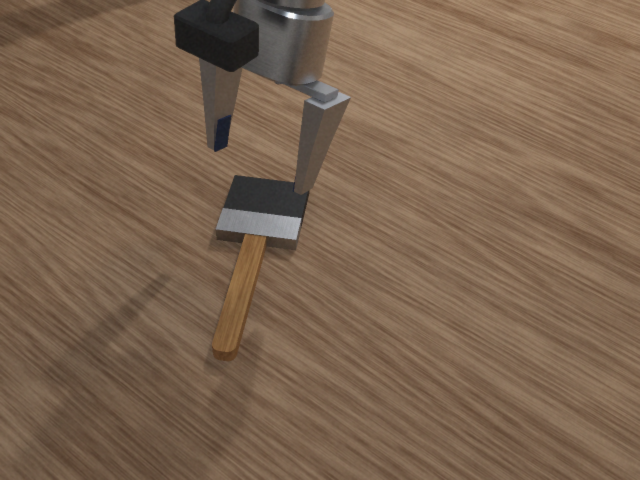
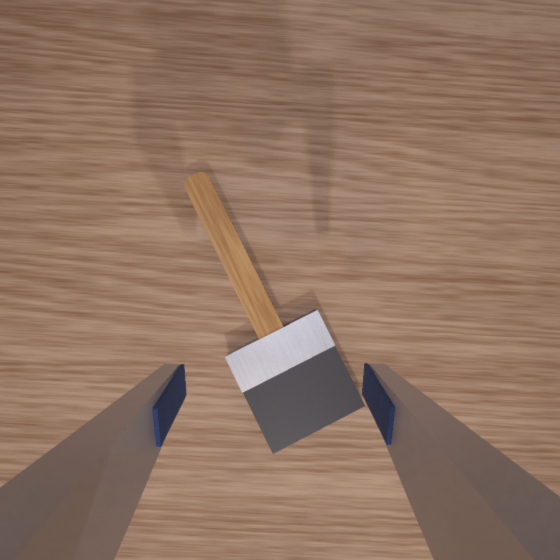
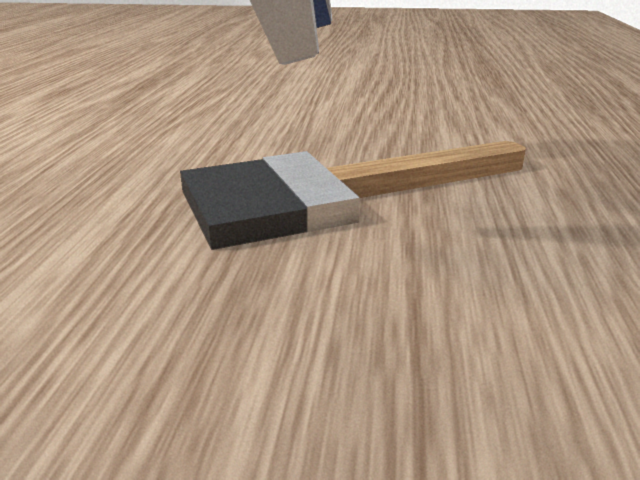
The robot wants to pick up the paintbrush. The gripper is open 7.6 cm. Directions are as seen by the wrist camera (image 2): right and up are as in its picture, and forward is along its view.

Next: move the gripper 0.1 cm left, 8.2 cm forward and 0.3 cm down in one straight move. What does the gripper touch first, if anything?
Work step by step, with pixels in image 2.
Path of the gripper's tip: (274, 378) to (274, 343)
Height above the table: 7.8 cm to -0.4 cm
After 6.5 cm, a finger hits the paintbrush at (333, 357).
Answer: The paintbrush

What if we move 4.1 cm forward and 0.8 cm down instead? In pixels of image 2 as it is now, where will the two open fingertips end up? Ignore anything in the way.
(209, 367) and (341, 366)

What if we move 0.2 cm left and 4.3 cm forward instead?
(207, 353) and (338, 352)

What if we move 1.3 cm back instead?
(174, 391) and (372, 390)

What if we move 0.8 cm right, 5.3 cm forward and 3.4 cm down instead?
(228, 404) and (351, 404)
